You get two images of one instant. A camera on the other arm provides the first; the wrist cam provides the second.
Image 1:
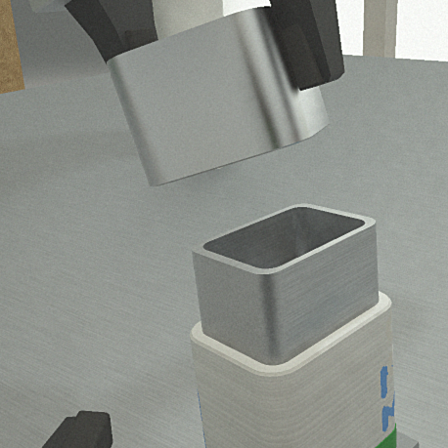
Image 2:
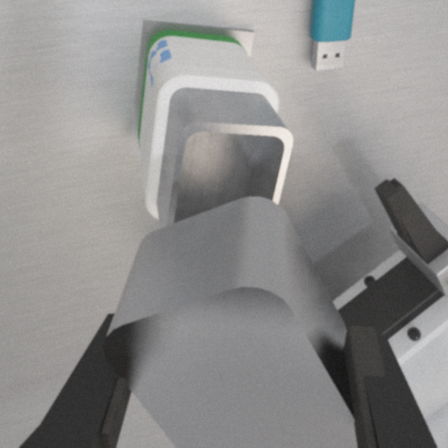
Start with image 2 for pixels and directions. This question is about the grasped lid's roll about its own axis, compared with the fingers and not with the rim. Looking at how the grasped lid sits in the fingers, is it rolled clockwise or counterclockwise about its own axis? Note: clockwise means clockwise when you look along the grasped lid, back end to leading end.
counterclockwise

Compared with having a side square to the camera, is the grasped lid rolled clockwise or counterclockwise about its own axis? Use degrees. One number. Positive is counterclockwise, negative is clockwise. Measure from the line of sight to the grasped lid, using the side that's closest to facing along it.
28.5

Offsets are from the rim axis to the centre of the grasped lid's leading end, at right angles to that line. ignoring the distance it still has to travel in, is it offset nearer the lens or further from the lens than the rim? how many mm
further from the lens, 9.8 mm

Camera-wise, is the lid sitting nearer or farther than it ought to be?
farther

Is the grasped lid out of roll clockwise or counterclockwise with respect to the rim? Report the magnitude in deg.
counterclockwise, 36.0°

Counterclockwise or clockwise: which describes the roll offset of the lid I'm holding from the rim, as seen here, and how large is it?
Counterclockwise, 36.0°.

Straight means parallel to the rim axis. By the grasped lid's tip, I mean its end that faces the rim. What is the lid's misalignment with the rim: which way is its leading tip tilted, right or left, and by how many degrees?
Right, 15.5 degrees

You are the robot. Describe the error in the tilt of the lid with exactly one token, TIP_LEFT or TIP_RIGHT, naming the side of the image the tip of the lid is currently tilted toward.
TIP_RIGHT

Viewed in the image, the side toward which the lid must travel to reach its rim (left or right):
Right

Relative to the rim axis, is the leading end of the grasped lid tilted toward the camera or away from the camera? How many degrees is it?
away, 4.2°

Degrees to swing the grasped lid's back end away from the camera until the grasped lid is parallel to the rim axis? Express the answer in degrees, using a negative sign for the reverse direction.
4.2
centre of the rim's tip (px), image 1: (285, 233)
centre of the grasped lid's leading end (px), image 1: (249, 152)
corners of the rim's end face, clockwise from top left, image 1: (183, 248), (300, 201), (382, 220), (265, 277)
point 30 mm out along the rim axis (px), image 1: (275, 114)
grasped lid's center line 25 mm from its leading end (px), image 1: (214, 44)
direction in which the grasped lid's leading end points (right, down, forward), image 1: [0.30, 0.95, 0.13]
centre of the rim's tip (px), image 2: (226, 197)
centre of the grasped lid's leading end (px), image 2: (244, 293)
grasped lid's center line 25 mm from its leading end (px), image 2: (238, 395)
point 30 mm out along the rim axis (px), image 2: (255, 278)
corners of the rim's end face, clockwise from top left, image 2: (181, 120), (296, 128), (264, 261), (161, 262)
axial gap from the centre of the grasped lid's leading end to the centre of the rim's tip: 23.3 mm
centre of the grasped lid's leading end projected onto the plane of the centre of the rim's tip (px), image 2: (224, 230)
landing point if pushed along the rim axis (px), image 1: (259, 248)
